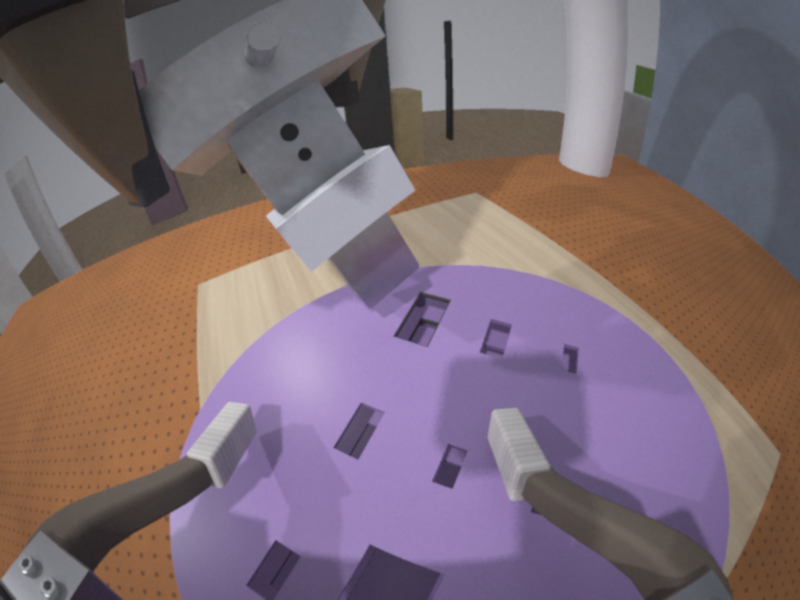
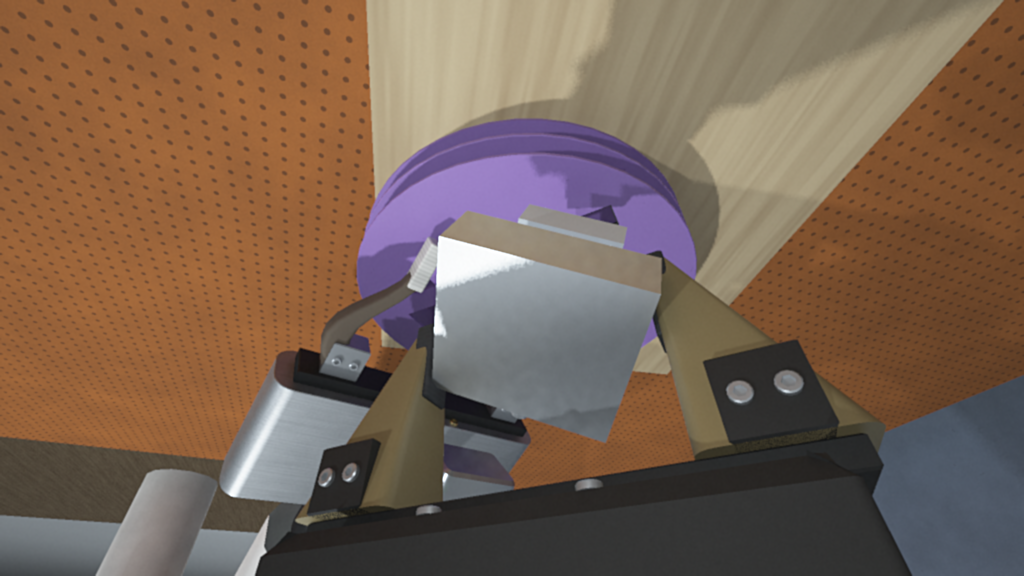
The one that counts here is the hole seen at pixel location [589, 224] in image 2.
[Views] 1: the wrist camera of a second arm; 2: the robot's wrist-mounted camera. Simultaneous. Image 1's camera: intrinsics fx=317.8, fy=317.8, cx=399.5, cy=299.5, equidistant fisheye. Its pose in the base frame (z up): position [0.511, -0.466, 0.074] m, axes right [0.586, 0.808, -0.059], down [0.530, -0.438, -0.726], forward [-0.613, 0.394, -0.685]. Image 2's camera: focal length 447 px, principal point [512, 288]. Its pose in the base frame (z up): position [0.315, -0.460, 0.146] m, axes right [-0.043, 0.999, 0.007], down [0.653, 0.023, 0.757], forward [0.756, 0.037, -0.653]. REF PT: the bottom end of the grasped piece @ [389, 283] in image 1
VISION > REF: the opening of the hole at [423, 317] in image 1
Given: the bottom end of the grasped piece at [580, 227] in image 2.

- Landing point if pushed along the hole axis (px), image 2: [577, 207]

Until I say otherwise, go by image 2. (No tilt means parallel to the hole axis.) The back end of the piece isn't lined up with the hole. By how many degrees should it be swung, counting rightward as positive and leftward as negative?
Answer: +12°

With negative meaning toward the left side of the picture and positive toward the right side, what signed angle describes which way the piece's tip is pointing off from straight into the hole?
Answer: +12°

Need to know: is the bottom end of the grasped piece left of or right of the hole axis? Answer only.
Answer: Left
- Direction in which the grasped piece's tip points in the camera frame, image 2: [0.29, -0.48, 0.83]
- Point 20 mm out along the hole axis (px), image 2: [594, 255]
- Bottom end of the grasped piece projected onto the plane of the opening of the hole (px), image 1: [392, 311]

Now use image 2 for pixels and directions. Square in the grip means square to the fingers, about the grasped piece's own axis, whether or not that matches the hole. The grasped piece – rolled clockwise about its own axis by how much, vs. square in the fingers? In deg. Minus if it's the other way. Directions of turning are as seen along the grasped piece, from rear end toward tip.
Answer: 33
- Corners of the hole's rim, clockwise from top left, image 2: [560, 224], [610, 206], [617, 224], [569, 241]
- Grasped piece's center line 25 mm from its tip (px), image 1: [348, 225]

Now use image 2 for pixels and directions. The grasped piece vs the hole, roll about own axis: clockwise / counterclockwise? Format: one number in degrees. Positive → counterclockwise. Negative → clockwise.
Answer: -32

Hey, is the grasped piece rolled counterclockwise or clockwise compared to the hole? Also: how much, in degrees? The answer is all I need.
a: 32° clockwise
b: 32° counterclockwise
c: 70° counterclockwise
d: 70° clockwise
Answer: a
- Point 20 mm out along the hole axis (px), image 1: [423, 273]
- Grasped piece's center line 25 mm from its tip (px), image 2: [569, 252]

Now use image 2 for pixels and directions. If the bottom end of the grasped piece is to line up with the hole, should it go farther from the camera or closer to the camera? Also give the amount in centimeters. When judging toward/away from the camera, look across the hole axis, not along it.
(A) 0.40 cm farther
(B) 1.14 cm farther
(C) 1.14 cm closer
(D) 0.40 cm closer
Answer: B

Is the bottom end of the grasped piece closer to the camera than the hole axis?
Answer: Yes

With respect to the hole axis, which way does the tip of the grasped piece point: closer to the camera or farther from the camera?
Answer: Farther

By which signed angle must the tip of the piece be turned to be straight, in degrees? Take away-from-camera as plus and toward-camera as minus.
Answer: -22°
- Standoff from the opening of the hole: 1.34 cm
